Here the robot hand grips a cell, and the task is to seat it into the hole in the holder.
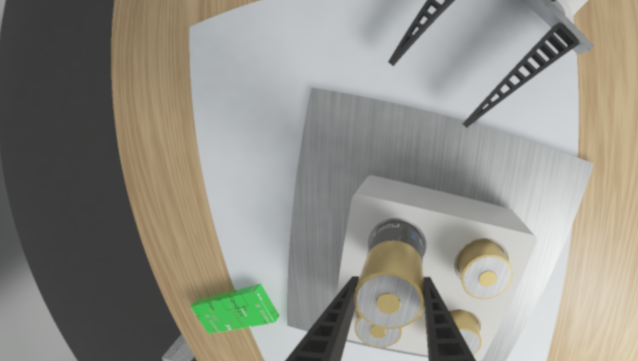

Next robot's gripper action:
It's lined up and straight, so slide it straight in.
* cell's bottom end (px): (396, 246)
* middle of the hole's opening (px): (397, 245)
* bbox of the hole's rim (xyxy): [371, 221, 423, 268]
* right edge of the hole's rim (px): (423, 249)
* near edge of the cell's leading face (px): (400, 223)
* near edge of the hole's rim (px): (400, 221)
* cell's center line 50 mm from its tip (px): (390, 289)
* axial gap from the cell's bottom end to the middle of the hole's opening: 2.1 mm
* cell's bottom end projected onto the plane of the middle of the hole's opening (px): (397, 245)
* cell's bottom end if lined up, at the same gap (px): (396, 246)
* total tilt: 0 deg
